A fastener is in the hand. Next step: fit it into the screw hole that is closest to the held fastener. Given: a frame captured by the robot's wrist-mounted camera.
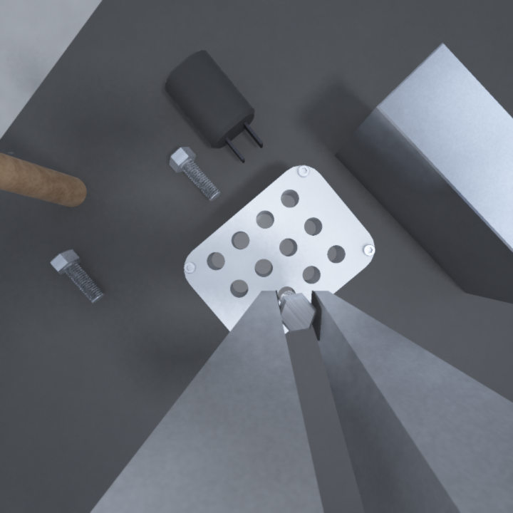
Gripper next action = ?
It's lined up and straight, so guide it straight in.
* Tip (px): (288, 299)
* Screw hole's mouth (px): (286, 295)
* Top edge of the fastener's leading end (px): (288, 290)
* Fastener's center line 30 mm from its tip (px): (297, 313)
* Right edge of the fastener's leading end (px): (297, 299)
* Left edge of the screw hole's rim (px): (277, 295)
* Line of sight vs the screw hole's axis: 11 degrees
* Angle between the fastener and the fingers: 15 degrees
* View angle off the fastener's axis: 12 degrees
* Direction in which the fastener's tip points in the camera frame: [0.00, -0.04, 1.00]
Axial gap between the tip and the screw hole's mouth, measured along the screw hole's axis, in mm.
Unclear from nearly end-on: probably 8 to 24 mm. A side view would settle it.
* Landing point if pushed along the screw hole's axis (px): (286, 295)
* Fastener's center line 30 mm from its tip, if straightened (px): (297, 313)
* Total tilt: 0 degrees
